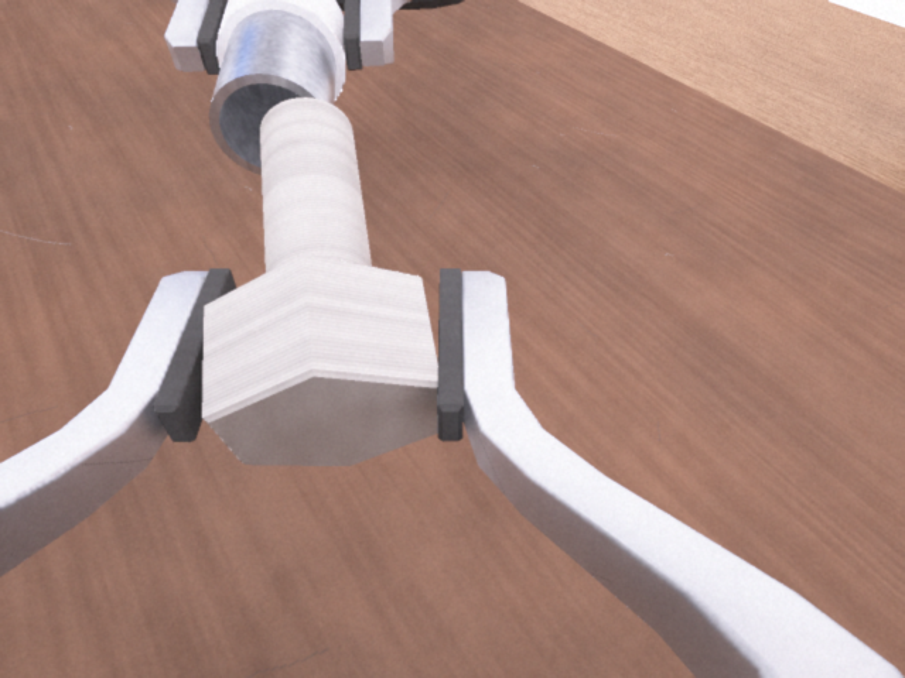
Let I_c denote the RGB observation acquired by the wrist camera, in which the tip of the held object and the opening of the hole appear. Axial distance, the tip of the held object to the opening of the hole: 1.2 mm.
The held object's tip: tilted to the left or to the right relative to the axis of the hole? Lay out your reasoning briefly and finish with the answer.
Tip at (307, 135)
30 mm back along its center line: (324, 321)
If it were straight, that would be at (289, 300)
The difference has a component of 39.0 px to the right
At about 9.32 px/mm, that's 39.0 / 9.32 = 4.2 mm
Its back end leans asin(4.2 / 30) = 8° that way, so its tip points to the left
Answer: left
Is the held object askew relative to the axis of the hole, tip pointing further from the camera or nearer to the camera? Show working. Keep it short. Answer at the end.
Tip at (307, 135)
30 mm back along its center line: (324, 321)
If it were straight, that would be at (289, 300)
The difference has a component of 18.4 px further from the camera
At about 5.86 px/mm, that's 18.4 / 5.86 = 3.1 mm
Its back end leans asin(3.1 / 30) = 6° that way, so its tip points nearer to the camera
Answer: nearer
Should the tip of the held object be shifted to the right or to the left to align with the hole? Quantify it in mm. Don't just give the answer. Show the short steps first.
Tip at (307, 135), hole at (271, 129)
Gap along the axis ≈ 1.2 mm
Pushed straight in, it lands at (307, 130)
Its miss has a component of 35.9 px to the right
Scale that way ≈ 7.68 px/mm
Offset = 35.9 / 7.68 = 4.7 mm
Answer: 4.7 mm left
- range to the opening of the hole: 9.3 cm
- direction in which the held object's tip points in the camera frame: [-0.18, -0.86, 0.47]
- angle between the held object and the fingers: 18°
